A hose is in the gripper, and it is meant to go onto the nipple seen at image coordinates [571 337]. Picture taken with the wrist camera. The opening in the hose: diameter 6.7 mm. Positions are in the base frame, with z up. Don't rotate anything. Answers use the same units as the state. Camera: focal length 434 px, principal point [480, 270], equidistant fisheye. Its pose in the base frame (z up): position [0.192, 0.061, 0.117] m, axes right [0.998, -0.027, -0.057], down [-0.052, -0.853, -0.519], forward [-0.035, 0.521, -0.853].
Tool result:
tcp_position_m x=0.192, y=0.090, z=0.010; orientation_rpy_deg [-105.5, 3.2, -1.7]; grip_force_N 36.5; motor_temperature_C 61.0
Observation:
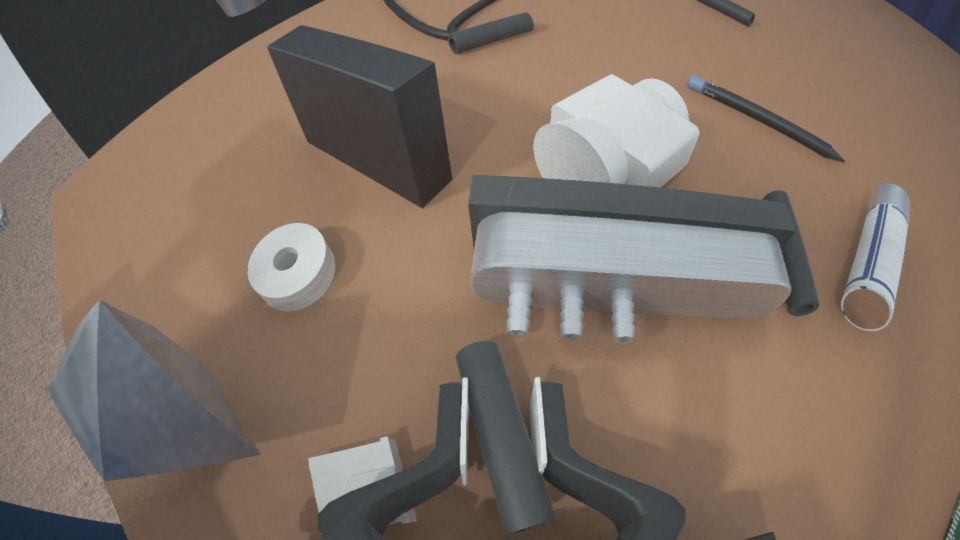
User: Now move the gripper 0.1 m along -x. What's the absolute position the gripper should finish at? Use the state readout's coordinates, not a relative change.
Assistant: x=0.092, y=0.090, z=0.010

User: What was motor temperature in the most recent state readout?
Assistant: 61.0 C

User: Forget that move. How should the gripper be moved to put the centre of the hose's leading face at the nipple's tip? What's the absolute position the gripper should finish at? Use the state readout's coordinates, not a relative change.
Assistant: x=0.216, y=0.091, z=0.013
